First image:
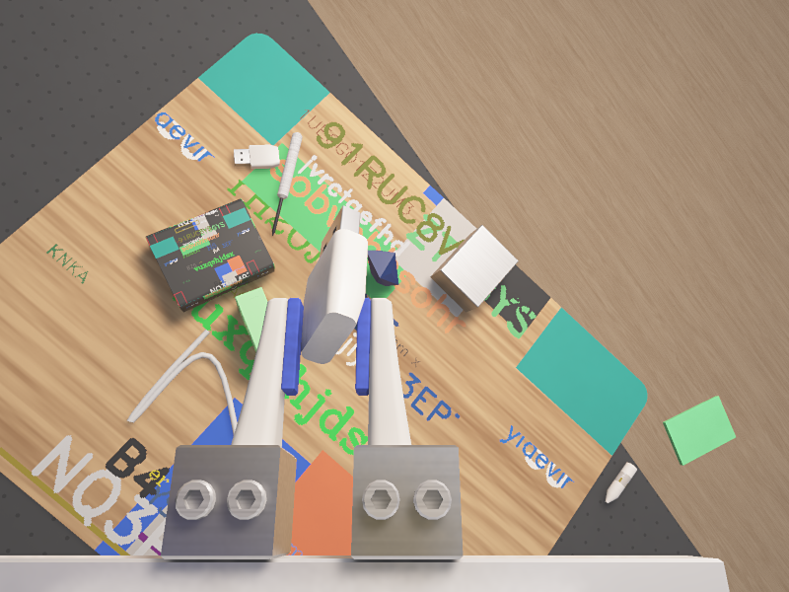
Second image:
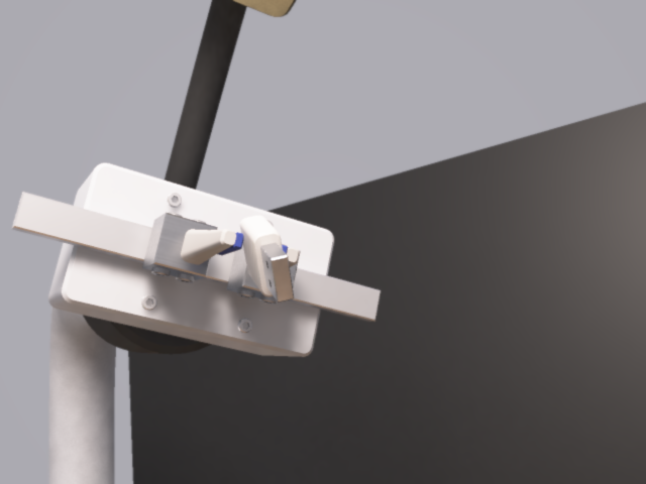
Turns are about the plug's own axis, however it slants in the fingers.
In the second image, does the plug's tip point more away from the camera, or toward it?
toward
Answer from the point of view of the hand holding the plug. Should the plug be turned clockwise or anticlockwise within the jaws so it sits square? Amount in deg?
anticlockwise, 29°
